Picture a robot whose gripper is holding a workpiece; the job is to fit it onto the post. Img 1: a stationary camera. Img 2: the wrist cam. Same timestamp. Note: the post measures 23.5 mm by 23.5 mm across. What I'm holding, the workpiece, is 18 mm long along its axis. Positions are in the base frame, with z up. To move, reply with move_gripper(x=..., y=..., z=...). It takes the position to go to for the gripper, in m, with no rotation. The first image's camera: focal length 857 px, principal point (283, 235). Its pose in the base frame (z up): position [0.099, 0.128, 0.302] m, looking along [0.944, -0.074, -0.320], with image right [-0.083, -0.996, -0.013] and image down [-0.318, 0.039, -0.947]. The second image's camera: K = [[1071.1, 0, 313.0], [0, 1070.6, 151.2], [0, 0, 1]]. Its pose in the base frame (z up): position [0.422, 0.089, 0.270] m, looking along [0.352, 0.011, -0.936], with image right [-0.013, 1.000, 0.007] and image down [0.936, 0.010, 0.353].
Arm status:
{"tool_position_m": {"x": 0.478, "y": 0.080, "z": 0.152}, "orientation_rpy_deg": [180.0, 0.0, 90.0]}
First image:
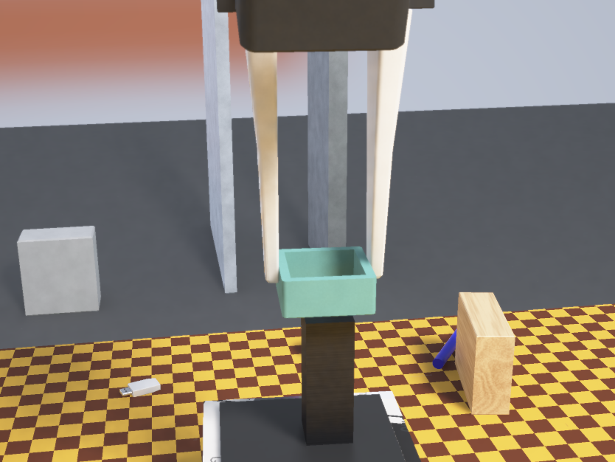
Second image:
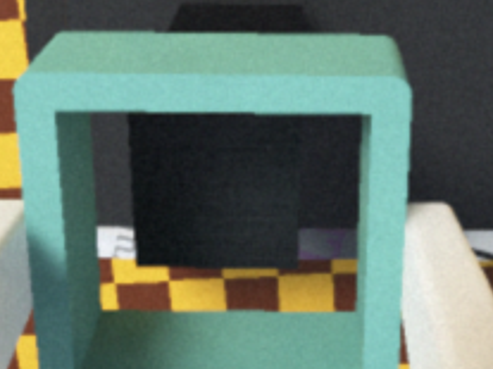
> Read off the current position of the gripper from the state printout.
{"x": 0.478, "y": 0.080, "z": 0.152}
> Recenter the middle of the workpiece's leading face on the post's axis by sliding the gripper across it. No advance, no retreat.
move_gripper(x=0.482, y=0.078, z=0.152)
